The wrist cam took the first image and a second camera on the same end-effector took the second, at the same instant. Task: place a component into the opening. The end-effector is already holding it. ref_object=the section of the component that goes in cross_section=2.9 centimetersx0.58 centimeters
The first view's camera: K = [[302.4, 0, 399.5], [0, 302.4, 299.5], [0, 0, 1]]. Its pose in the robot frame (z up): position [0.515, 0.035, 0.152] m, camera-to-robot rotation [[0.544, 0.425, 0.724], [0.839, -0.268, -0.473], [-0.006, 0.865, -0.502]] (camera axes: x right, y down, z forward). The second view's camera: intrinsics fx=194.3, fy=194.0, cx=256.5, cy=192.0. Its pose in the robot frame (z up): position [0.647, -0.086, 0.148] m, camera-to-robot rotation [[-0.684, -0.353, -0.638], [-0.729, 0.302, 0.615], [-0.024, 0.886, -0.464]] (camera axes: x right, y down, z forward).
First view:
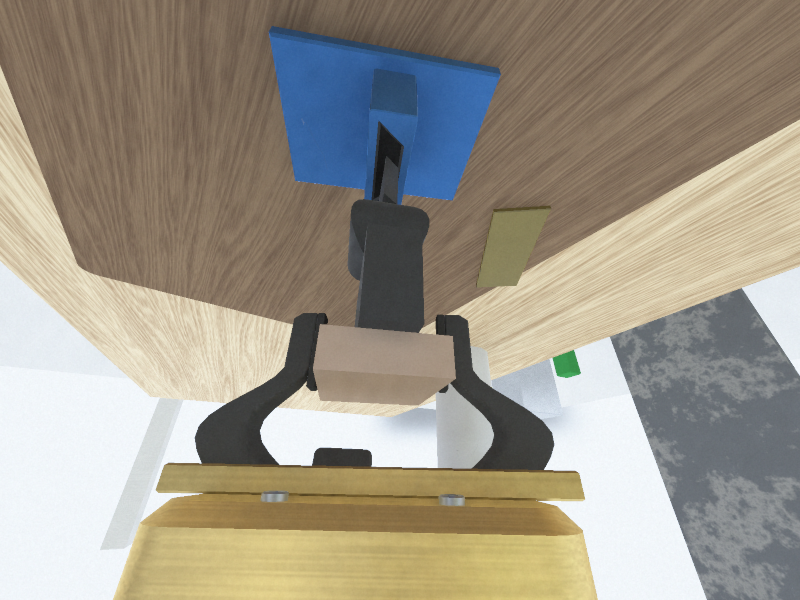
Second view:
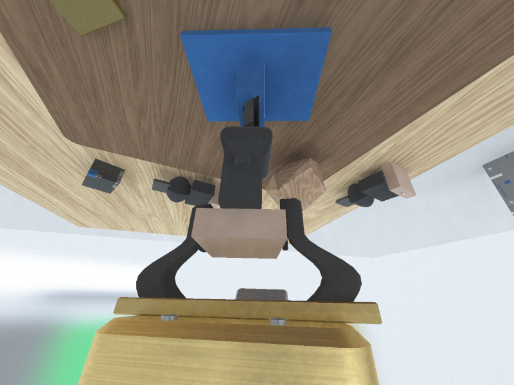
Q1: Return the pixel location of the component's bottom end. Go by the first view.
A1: (387, 184)
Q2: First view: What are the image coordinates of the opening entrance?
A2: (387, 169)
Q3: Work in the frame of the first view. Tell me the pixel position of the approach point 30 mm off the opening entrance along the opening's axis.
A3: (384, 221)
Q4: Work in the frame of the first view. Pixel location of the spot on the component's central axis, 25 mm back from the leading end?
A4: (385, 228)
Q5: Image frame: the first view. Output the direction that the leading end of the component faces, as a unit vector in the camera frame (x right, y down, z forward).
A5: [0.02, -0.88, 0.48]
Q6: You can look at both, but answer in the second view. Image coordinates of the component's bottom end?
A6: (249, 115)
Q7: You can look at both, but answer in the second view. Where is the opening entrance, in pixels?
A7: (251, 120)
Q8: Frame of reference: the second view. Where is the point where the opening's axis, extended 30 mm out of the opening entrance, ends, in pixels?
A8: (249, 154)
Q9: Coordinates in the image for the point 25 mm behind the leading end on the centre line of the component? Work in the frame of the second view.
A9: (248, 143)
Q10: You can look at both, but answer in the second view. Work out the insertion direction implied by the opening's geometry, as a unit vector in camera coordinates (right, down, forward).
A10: [0.02, -0.89, 0.46]
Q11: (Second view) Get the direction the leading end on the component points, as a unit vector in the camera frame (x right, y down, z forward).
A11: [0.02, -0.87, 0.48]
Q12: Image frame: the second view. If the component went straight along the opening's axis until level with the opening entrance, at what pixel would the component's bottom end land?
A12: (249, 113)
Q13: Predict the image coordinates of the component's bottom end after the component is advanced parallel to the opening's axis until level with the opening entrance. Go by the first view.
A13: (388, 181)
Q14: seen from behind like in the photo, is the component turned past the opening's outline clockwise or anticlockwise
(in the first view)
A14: clockwise
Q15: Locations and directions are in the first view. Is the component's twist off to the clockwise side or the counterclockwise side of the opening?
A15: clockwise
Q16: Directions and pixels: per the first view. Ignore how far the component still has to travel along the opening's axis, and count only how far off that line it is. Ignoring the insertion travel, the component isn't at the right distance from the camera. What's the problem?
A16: It's too far from the camera.
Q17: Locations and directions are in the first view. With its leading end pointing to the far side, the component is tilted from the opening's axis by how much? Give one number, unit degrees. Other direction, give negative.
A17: -1
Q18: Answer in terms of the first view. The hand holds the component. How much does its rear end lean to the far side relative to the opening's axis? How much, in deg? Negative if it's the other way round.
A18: 1
